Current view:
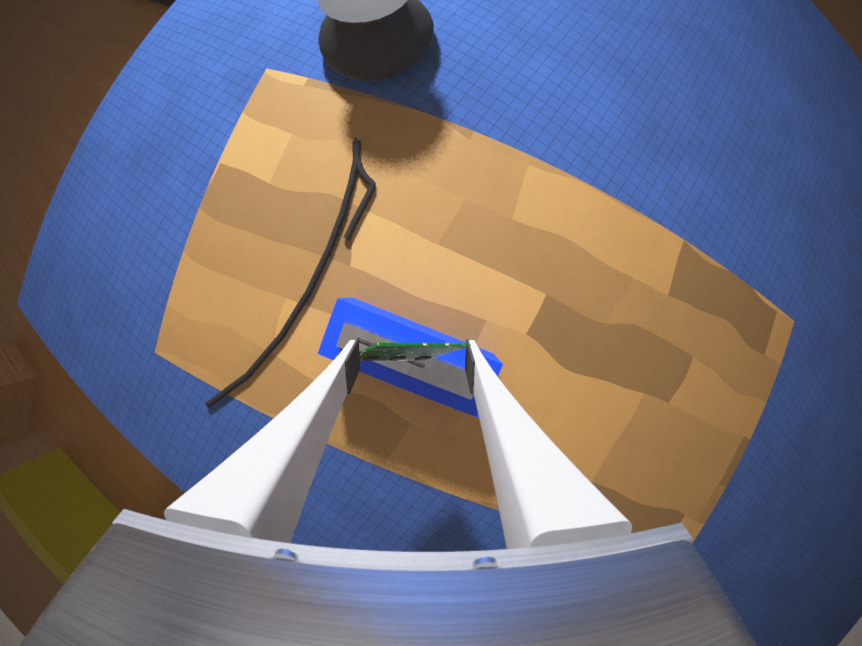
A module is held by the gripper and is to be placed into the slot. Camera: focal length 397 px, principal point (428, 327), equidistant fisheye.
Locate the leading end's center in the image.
(386, 359)
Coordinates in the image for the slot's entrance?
(390, 353)
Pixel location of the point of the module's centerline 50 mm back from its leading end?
(422, 345)
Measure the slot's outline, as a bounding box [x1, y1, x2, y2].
[356, 337, 425, 368]
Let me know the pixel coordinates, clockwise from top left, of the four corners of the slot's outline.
(358, 337), (425, 364), (423, 368), (356, 341)
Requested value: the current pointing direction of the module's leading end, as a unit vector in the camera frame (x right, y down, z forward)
[-0.40, 0.19, 0.90]
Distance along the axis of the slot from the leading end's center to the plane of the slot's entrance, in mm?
Hard to tell when looking along the axis: roughly 11 to 36 mm. A side view would help.
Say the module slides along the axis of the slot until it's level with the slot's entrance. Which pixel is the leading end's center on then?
(391, 352)
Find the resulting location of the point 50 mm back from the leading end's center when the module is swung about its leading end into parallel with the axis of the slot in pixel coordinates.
(371, 379)
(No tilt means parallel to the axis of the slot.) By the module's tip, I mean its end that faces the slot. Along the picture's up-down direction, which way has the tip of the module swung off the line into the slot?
Downward
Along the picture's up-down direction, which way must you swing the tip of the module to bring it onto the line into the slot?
Upward
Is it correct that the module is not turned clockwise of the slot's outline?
Yes
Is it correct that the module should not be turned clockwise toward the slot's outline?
No
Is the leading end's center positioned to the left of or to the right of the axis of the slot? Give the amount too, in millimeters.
0 mm
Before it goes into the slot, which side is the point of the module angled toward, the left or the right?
It's angled toward the left.
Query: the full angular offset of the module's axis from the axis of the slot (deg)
30 degrees
